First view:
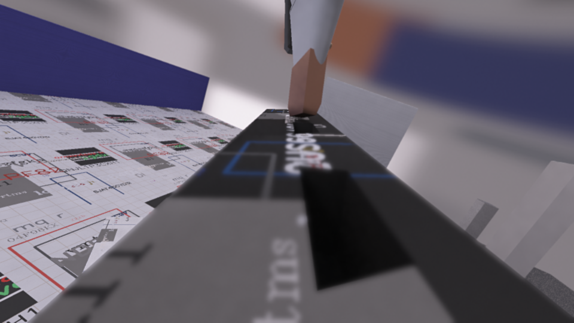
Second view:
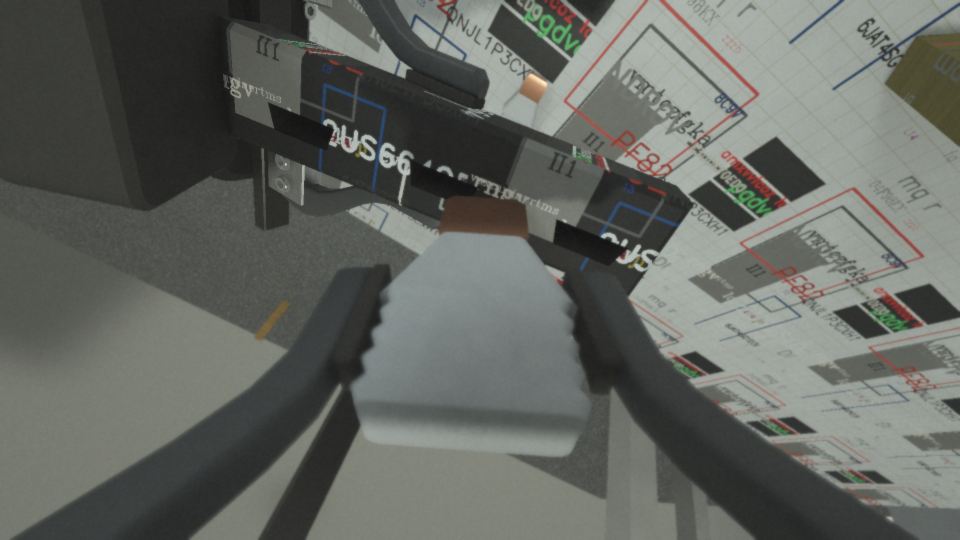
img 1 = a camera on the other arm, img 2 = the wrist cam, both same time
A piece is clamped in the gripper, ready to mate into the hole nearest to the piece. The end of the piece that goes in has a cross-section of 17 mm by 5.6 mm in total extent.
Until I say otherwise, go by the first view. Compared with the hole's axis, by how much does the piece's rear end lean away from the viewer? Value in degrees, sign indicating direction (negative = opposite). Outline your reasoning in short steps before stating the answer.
If it were straight, the piece would be seen about 83° from end-on
It's seen about 97° from end-on
Its rear end leans 97 - 83 = 14° away from the viewer, so its tip points toward the viewer
So: 14

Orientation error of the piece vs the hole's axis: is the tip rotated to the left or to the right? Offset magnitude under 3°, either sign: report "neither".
left

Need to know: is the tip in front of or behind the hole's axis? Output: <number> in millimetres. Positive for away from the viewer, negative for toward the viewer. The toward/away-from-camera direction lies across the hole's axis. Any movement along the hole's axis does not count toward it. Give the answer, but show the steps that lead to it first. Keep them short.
The first view: tip at (302, 115), hole at (304, 127)
The second view: tip at (485, 206), hole at (440, 185)
Let g be the gap along the axis, d the offset away from the first view's camera, and s the offset to the right in the first view
s ≈ -0.8 mm
In the first view it looks 3.5 mm out along the axis: 0.99 g + 0.17 d = 3.5
In the second view it looks 9.8 mm across the axis (down is positive): 0.87 d + 0.49 s = 9.8
Solving: g = 1.5 mm, d = 11.7 mm
So: 11.7

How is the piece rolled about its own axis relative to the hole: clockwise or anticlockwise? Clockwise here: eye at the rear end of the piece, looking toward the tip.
anticlockwise
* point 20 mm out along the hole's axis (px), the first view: (309, 37)
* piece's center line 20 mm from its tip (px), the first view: (310, 46)
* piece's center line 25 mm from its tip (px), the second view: (480, 276)
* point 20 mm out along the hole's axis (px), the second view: (403, 214)
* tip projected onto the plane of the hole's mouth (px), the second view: (487, 204)
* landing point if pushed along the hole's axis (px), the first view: (302, 120)

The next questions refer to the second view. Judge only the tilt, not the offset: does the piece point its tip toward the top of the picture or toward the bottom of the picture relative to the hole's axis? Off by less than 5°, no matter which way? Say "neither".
up

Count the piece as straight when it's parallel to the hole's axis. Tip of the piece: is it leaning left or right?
Left.
